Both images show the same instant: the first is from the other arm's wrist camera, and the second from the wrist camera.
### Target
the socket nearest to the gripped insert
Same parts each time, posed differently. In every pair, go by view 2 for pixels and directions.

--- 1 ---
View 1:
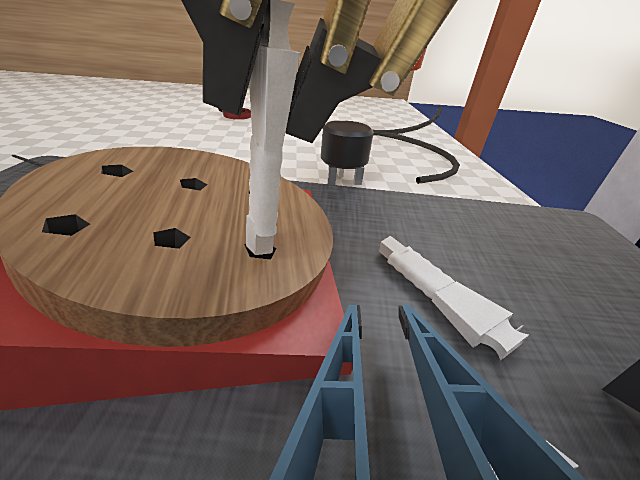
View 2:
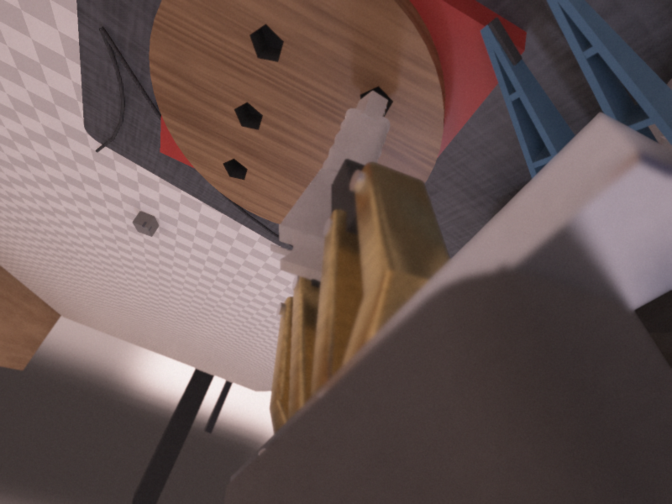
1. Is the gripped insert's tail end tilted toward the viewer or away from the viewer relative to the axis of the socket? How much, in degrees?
away, 7 degrees

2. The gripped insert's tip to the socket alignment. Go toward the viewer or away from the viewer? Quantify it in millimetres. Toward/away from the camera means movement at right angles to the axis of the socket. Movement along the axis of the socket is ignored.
0 mm

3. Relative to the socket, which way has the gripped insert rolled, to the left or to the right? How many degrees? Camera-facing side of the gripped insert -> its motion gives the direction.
left, 14 degrees
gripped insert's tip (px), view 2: x=374, y=104
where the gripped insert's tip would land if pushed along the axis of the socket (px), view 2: x=374, y=102

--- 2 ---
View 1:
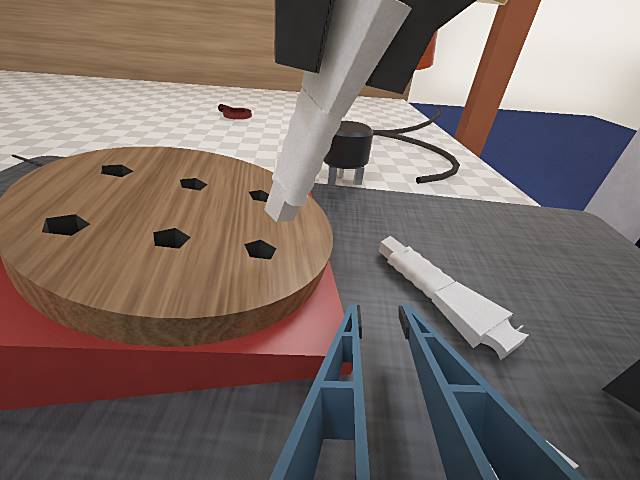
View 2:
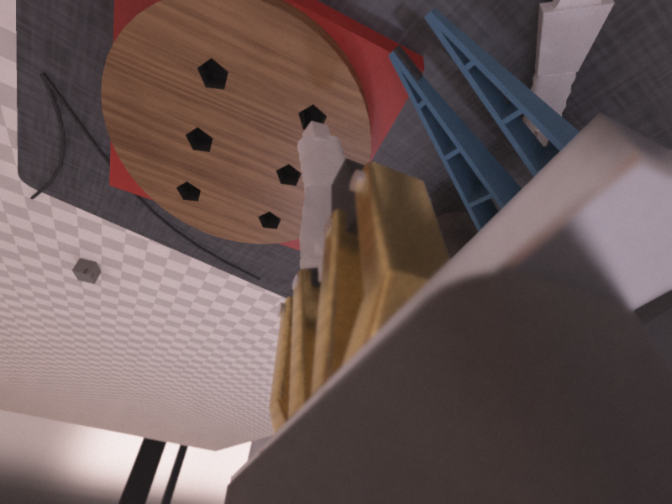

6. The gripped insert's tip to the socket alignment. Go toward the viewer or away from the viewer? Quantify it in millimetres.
away, 3 mm

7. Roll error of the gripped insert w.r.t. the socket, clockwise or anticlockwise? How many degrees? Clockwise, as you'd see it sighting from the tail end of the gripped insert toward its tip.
anticlockwise, 23 degrees
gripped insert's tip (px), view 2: x=316, y=133
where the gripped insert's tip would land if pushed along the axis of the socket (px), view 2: x=319, y=113
